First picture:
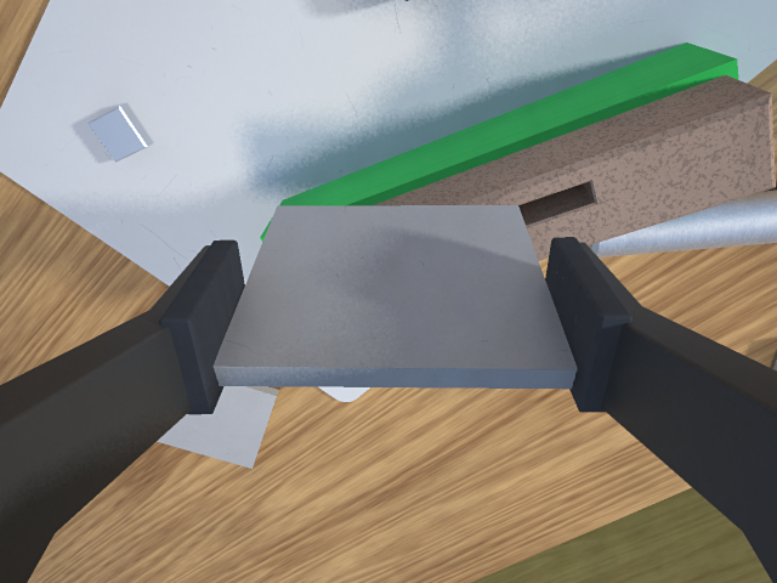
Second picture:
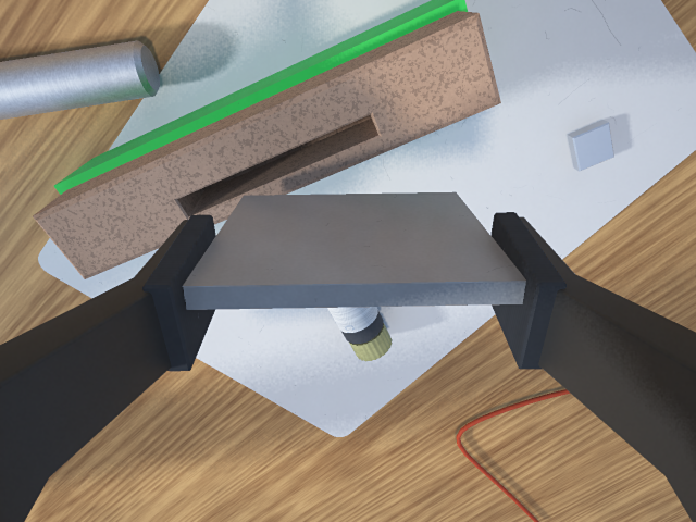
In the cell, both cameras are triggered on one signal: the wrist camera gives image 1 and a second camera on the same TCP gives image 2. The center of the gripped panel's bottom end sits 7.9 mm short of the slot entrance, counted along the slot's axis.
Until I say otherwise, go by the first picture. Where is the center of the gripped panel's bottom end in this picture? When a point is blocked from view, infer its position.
(397, 213)
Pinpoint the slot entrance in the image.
(476, 232)
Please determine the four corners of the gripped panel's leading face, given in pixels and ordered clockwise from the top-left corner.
(277, 205), (518, 205), (515, 221), (280, 221)
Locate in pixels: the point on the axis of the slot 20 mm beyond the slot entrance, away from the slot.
(481, 264)
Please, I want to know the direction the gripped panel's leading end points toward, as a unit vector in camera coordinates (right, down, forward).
[0.02, -0.61, 0.80]
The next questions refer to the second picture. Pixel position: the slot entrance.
(275, 168)
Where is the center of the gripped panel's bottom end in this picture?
(349, 201)
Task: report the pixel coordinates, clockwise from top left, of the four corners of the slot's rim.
(176, 200), (371, 114), (379, 135), (188, 217)
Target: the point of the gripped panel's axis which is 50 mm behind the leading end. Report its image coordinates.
(353, 266)
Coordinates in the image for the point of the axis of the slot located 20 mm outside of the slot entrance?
(270, 190)
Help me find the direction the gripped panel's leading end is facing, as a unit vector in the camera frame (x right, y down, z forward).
[-0.01, -0.41, 0.91]
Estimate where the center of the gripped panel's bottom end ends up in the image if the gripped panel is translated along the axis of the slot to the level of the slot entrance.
(348, 192)
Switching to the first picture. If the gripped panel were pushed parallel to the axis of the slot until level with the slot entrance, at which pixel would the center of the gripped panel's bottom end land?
(398, 202)
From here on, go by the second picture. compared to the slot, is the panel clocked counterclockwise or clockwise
clockwise
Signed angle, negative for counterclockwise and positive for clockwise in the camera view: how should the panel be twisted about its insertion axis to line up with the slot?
-22°
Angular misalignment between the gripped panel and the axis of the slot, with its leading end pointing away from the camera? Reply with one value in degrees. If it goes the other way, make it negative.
+5
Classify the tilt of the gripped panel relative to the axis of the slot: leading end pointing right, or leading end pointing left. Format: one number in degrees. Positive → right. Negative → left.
+3
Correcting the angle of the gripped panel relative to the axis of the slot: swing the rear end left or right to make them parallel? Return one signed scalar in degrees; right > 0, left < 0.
+3
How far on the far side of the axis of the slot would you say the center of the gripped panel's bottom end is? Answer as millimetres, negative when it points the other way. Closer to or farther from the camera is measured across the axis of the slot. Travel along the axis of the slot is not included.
+7.3
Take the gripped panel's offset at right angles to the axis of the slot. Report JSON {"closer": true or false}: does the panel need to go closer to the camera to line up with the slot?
{"closer": true}
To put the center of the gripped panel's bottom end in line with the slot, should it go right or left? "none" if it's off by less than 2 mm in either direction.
left
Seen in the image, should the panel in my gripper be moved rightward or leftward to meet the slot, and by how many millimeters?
Leftward, 24.5 mm
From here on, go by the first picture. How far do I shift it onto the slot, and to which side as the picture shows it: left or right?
23.1 mm to the right
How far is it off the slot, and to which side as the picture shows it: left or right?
23.1 mm to the left
